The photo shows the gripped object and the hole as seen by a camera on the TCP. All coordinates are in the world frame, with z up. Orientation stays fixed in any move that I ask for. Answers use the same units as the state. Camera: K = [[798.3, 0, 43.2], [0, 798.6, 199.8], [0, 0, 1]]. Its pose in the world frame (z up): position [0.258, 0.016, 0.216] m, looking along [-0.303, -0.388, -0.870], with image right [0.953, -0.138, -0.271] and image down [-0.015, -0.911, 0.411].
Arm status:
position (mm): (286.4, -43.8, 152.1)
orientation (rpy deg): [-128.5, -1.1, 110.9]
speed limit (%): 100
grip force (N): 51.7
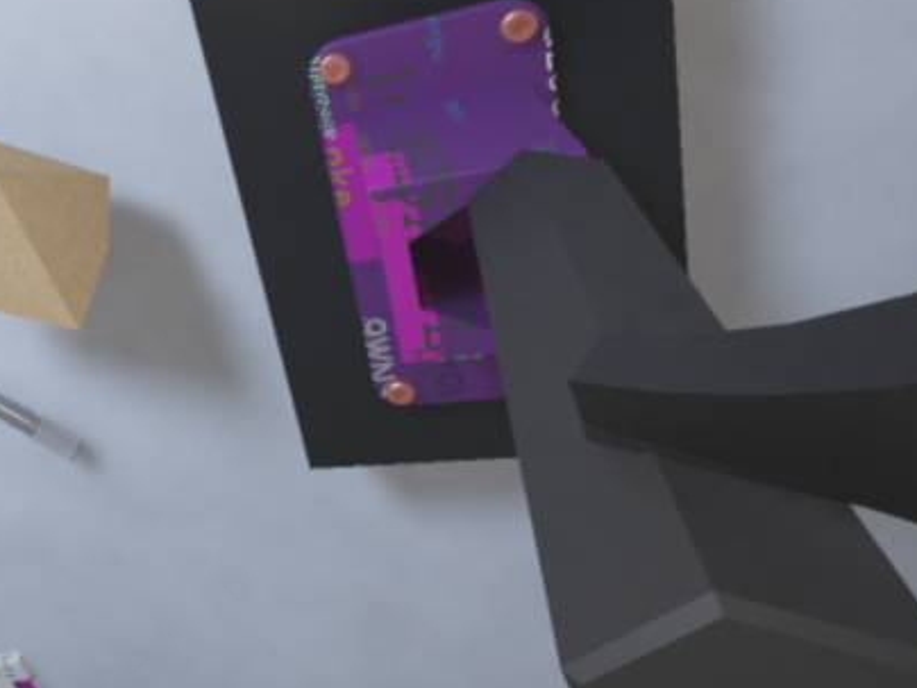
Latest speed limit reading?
100%

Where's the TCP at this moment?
(286.4, -43.8, 152.1)
